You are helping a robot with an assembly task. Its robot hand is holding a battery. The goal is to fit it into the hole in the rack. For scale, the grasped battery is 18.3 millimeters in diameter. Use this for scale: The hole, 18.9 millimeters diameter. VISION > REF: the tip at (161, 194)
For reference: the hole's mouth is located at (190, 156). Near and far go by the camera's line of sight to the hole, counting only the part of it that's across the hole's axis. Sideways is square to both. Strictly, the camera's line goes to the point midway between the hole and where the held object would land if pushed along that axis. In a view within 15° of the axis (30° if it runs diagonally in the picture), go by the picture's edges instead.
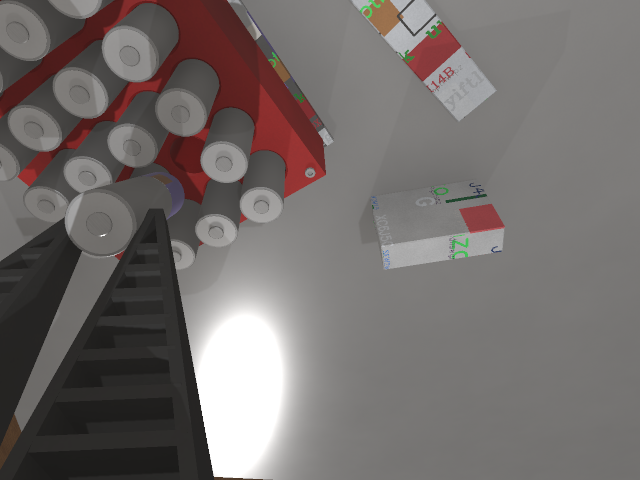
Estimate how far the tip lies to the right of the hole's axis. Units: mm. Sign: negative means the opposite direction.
-5
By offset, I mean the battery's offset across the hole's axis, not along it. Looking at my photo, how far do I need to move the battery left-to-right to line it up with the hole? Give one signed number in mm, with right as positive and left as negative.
+5 mm
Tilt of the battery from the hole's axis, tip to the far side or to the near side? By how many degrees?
Far side, 25°
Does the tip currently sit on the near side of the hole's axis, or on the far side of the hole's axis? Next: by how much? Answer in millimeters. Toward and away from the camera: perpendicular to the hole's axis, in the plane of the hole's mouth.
Far side, 3 mm
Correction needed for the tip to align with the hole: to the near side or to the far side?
Near side
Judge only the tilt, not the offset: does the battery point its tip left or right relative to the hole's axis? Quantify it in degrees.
Right, 9°
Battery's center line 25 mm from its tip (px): (143, 203)
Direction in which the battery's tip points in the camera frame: [-0.09, -0.21, 0.97]
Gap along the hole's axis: 32 mm
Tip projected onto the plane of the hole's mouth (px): (177, 156)
